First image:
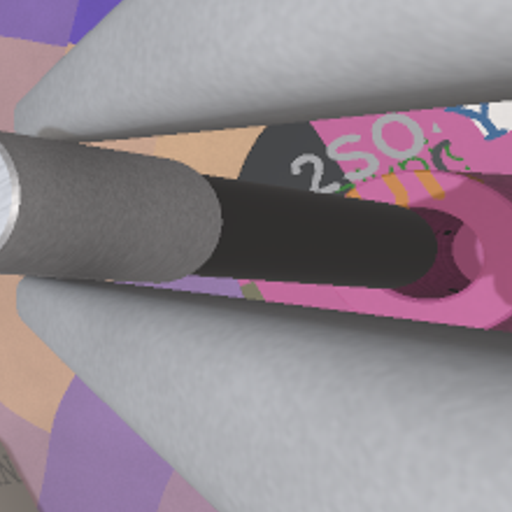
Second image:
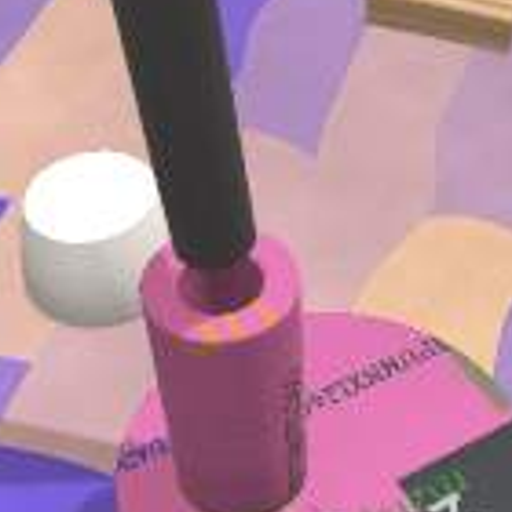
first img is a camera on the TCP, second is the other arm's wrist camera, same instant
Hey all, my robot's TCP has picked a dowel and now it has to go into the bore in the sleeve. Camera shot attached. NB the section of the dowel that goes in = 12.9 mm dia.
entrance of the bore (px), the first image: (418, 253)
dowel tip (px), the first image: (378, 245)
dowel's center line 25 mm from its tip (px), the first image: (287, 235)
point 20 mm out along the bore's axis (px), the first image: (340, 253)
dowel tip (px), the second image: (214, 238)
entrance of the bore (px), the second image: (219, 279)
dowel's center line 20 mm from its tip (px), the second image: (194, 143)
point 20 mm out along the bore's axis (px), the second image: (209, 186)
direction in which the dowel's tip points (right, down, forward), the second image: [0.05, 0.54, 0.84]
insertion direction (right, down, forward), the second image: [-0.01, 0.59, 0.80]
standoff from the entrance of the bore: 10 mm
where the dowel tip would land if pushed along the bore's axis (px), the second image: (219, 284)
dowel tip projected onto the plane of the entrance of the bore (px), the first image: (417, 245)
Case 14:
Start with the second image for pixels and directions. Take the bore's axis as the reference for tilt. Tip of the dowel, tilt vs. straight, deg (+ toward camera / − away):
-3°
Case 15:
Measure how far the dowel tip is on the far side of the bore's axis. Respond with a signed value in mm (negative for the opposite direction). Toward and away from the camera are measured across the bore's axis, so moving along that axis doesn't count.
-1
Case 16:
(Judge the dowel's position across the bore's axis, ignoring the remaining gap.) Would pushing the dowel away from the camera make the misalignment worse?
No
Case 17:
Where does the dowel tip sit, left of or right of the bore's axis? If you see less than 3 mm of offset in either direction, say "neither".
neither
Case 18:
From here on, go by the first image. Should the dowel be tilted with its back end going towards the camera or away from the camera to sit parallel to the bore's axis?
away
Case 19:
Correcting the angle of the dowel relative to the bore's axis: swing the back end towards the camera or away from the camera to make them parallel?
away
